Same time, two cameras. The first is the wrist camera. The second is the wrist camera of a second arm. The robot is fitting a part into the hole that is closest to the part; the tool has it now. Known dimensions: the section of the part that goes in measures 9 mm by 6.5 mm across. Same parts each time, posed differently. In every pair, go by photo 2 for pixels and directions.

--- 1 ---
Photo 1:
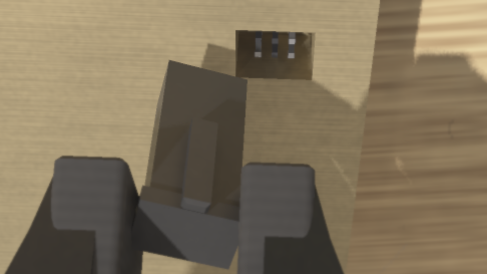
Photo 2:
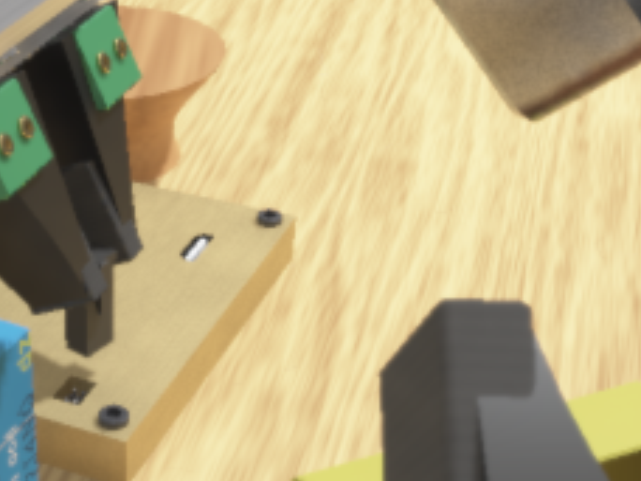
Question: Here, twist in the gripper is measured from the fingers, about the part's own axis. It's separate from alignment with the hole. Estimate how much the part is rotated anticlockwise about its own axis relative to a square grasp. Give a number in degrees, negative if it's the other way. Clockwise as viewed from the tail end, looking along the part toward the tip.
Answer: -15
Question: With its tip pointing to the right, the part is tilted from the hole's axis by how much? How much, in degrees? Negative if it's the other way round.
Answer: 0
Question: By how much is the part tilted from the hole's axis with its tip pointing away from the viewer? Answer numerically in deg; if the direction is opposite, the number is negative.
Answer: 0

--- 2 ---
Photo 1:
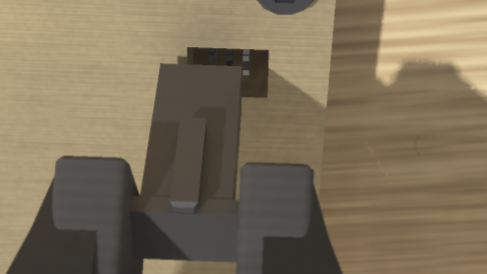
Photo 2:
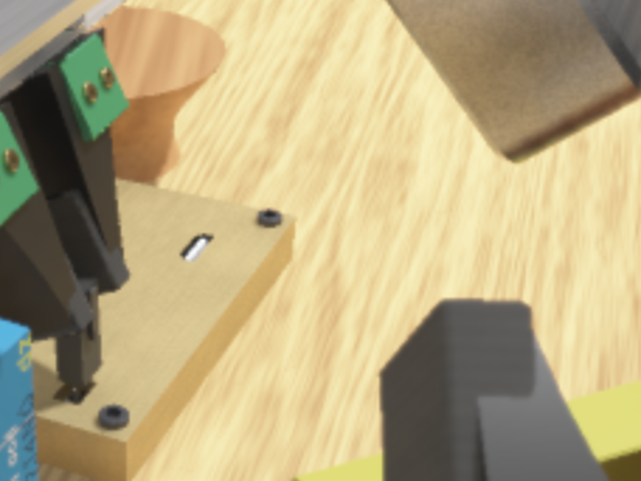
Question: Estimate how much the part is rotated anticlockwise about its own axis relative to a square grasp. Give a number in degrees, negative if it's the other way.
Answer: 0
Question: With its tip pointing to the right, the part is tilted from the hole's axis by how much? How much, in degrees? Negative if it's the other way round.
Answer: 2
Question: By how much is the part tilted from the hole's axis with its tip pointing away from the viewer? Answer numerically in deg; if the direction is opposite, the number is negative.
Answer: -1

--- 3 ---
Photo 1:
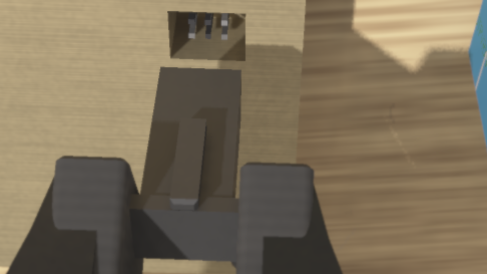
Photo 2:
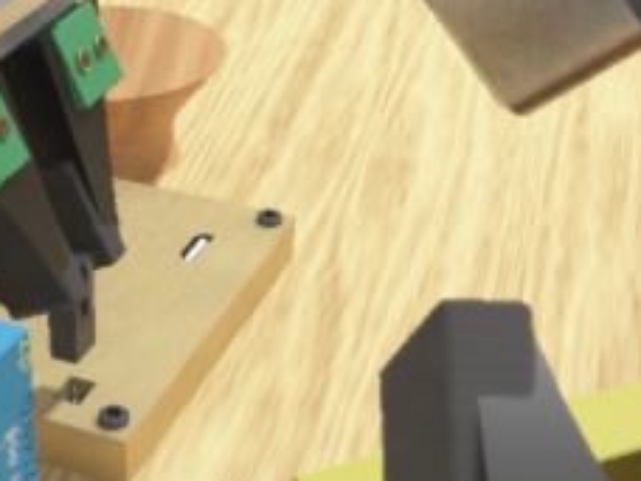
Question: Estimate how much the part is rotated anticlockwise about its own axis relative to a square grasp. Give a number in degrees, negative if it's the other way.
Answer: 0
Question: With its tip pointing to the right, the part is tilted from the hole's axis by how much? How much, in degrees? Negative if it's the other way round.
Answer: 1
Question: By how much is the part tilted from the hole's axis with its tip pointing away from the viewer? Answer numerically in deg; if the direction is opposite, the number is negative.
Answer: 0

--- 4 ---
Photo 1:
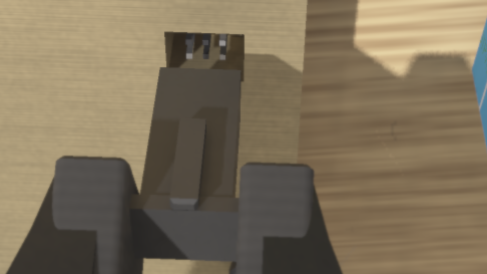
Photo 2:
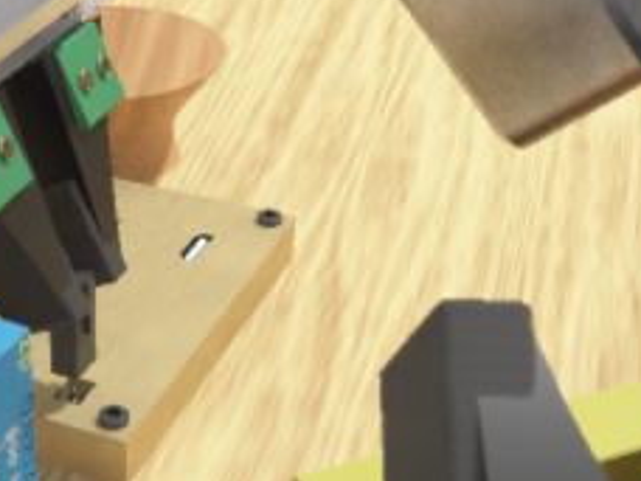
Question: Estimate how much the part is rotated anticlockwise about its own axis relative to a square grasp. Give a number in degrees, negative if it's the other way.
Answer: 0
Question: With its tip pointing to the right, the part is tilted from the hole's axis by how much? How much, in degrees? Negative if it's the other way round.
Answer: 0
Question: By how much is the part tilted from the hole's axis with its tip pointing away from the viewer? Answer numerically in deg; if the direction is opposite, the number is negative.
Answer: 0
